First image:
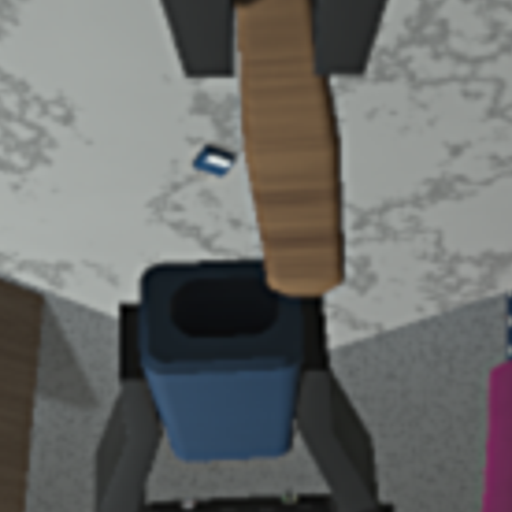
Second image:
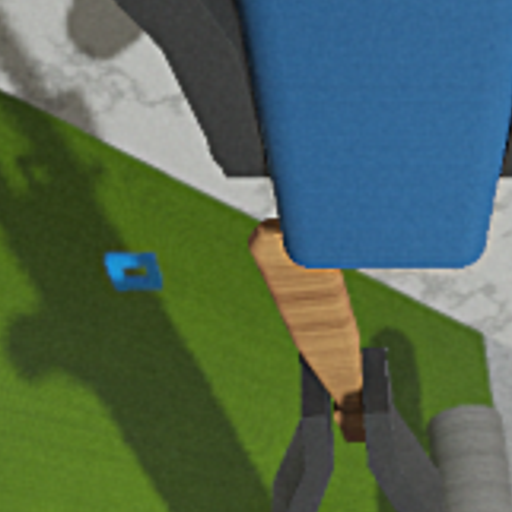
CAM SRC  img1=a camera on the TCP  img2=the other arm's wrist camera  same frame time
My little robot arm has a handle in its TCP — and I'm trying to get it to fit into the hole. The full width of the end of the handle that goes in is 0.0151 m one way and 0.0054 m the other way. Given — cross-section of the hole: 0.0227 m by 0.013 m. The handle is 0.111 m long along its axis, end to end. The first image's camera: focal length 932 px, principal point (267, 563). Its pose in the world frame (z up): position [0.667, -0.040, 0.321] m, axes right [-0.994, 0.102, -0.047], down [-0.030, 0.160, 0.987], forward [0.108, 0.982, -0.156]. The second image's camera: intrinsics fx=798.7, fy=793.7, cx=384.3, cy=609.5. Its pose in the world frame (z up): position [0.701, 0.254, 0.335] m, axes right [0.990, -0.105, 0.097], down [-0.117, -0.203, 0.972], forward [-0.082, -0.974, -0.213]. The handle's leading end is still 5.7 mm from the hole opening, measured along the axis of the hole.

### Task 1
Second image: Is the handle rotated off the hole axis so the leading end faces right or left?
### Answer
Left
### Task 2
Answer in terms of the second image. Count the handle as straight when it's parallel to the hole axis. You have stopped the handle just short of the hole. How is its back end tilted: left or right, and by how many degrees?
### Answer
Right, 6°
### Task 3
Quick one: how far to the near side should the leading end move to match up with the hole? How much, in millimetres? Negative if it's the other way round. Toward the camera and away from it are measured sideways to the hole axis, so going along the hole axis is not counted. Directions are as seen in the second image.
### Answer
2.3
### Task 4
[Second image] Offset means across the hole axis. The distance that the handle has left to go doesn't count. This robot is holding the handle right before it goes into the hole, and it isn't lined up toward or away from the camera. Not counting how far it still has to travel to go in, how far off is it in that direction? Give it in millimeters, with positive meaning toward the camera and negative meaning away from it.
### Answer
-2.3 mm
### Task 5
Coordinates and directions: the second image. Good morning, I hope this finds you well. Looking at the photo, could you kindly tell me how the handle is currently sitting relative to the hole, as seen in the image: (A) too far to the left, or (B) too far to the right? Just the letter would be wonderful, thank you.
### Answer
A
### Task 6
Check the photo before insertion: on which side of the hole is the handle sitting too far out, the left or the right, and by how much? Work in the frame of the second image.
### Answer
The left, 16.6 mm
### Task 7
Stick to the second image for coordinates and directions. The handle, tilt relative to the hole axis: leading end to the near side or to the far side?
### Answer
Near side
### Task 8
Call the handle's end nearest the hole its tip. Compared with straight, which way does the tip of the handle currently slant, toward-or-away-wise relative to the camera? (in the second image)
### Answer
Toward the camera
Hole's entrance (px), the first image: (224, 307)
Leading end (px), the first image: (307, 287)
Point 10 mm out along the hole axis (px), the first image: (222, 284)
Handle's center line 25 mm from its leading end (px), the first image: (299, 210)
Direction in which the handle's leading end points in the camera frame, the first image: [0.10, 0.24, 0.96]
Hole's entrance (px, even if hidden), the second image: (378, 205)
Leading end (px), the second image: (283, 224)
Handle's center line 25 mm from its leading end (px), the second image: (310, 297)
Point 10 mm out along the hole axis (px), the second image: (379, 244)
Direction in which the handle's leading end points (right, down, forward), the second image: [-0.10, -0.12, -0.99]
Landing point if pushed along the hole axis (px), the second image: (279, 202)
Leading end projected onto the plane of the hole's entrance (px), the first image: (306, 300)
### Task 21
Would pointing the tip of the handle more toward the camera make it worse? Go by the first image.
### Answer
Yes
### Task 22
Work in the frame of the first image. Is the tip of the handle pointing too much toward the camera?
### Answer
Yes
